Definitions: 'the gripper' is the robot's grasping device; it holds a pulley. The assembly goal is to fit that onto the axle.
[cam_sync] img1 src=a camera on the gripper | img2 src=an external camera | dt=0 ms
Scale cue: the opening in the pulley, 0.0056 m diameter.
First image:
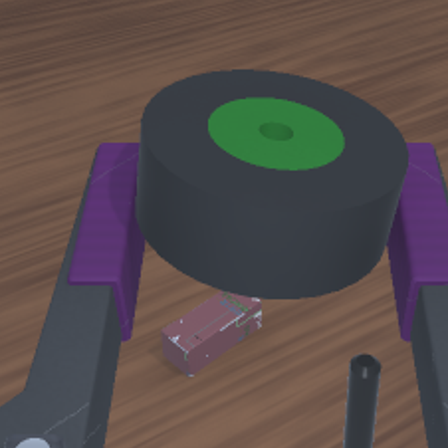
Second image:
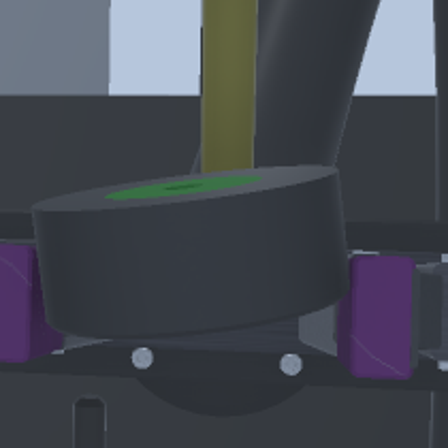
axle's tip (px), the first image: (365, 360)
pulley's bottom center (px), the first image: (261, 216)
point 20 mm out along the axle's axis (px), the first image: (374, 266)
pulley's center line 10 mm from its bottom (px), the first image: (270, 166)
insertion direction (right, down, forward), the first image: [0.00, 0.85, 0.53]
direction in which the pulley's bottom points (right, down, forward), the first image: [-0.14, 0.84, 0.52]
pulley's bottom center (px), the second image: (197, 306)
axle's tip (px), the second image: (89, 396)
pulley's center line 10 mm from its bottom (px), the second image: (188, 235)
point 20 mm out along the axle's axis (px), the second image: (91, 268)
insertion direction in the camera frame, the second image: [-0.01, 0.99, 0.12]
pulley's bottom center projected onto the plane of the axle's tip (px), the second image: (194, 429)
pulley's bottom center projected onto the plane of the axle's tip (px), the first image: (262, 294)

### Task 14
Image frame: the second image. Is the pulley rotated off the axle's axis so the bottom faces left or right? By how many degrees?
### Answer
8.0° right

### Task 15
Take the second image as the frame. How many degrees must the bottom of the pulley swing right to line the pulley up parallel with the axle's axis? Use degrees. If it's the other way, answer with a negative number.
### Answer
-8.0

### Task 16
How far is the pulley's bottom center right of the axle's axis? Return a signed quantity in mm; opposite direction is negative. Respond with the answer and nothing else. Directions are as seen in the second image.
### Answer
+15.5

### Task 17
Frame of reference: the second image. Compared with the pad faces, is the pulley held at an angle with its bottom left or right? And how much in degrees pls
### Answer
8.0° right

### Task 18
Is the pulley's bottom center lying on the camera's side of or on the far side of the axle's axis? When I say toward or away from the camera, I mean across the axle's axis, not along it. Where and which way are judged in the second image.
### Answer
camera's side

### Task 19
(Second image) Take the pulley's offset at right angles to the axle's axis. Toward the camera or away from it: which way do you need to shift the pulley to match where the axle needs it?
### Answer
Away
